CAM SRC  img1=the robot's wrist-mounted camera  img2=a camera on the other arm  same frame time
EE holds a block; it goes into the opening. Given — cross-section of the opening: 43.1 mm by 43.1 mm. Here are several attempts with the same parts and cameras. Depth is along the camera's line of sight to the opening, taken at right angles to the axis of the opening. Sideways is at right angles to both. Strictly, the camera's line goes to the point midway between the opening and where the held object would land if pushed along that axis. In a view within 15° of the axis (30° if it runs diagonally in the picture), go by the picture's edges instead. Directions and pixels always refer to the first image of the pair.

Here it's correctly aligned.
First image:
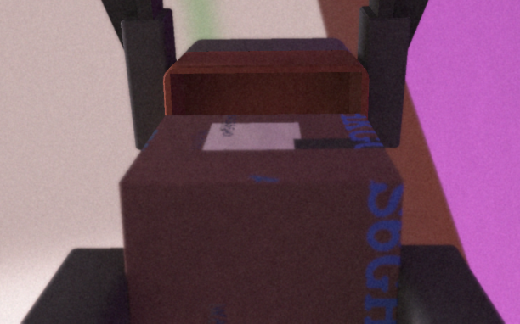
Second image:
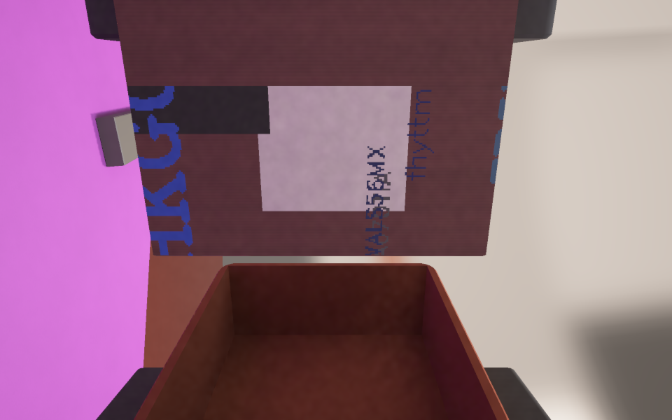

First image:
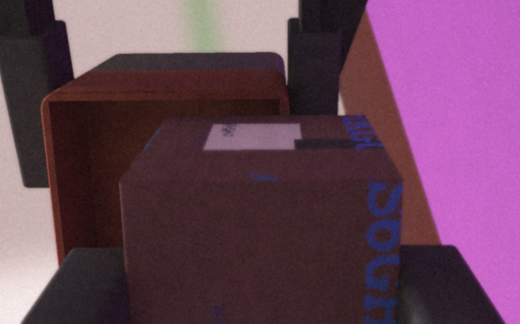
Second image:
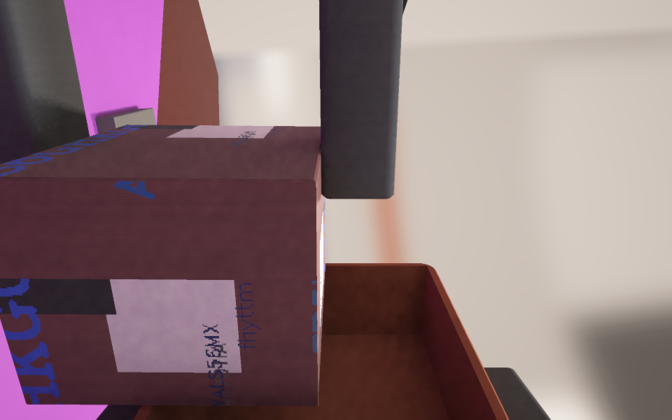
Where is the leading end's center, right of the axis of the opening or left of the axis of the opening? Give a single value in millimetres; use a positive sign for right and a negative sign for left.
18.3
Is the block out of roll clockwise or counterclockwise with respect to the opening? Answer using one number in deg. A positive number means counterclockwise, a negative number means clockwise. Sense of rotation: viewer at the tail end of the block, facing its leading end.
0
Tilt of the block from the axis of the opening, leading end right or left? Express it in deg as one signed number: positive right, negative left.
1
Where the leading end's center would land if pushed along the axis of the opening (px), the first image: (267, 205)

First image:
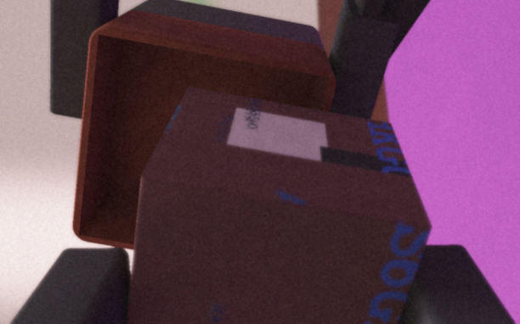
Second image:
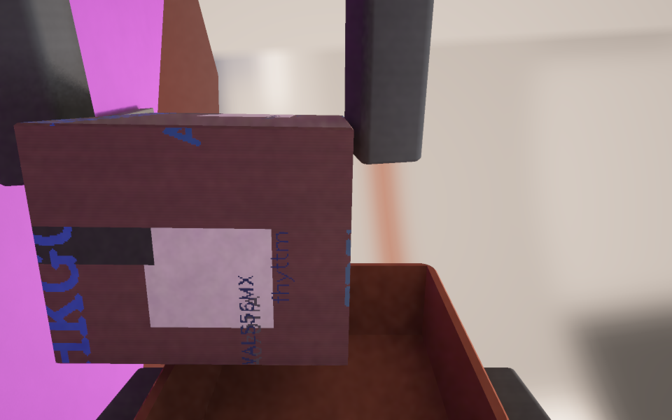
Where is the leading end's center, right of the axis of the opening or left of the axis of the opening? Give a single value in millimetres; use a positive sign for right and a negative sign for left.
15.2
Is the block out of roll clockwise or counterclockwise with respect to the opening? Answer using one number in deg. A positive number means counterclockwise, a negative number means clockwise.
1
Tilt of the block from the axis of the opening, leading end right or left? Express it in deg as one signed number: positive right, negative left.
1
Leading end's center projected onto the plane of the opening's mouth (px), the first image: (272, 180)

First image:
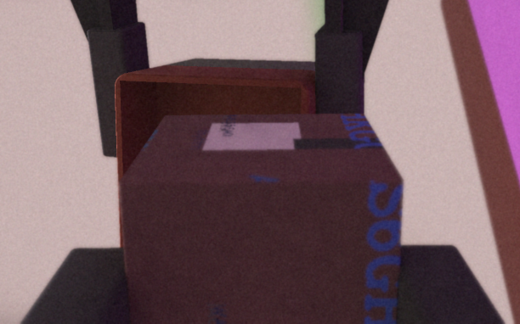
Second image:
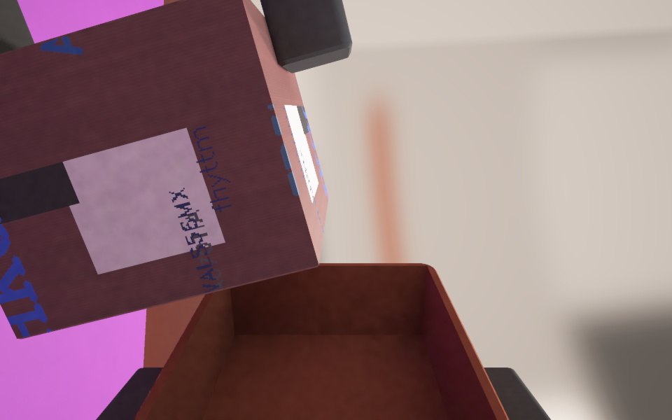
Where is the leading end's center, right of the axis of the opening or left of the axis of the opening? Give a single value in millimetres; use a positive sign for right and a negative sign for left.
17.5
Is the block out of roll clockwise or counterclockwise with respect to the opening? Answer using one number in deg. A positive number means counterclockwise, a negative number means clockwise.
0
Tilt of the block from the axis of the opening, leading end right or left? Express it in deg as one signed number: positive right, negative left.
-15
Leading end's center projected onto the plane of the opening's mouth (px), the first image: (282, 182)

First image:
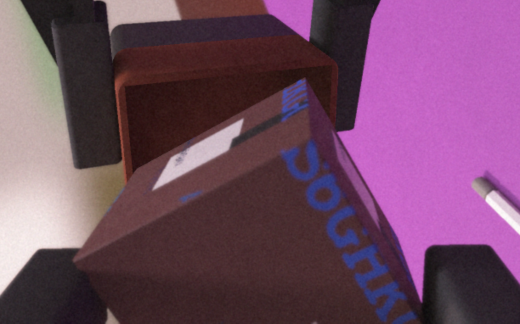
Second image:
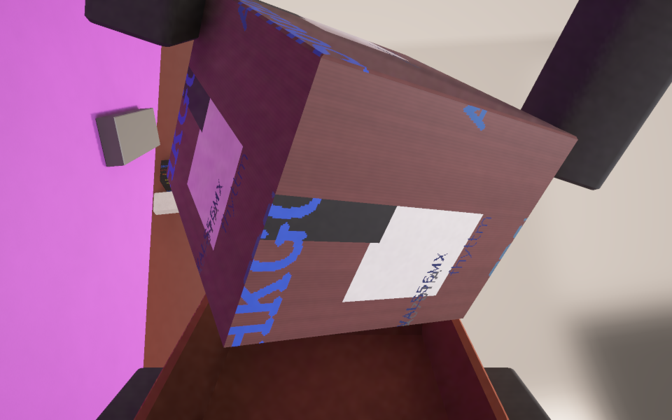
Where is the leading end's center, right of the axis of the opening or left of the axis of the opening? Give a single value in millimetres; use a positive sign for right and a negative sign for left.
2.5
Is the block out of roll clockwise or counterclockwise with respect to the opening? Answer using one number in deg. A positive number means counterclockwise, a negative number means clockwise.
30
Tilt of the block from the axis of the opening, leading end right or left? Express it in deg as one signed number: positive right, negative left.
16
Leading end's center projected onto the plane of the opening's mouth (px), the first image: (247, 165)

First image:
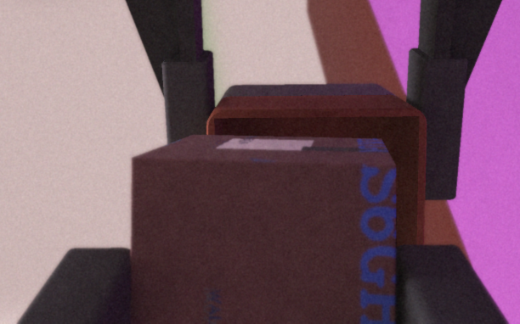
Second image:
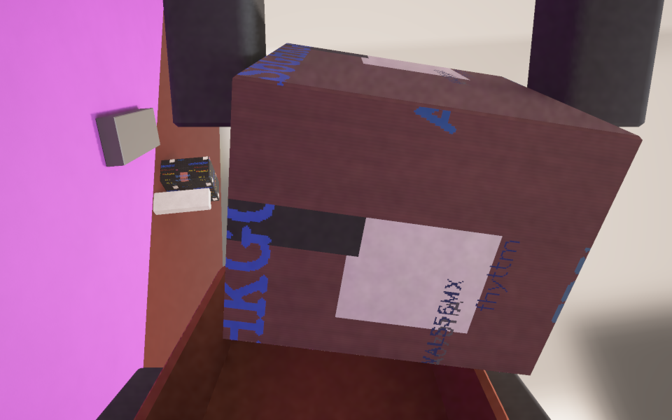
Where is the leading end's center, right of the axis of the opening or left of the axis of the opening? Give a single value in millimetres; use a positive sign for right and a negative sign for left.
-6.9
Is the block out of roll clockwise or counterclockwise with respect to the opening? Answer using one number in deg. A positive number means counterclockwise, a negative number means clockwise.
0
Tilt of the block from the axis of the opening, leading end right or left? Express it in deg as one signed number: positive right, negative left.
7
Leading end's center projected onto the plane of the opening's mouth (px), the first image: (283, 210)
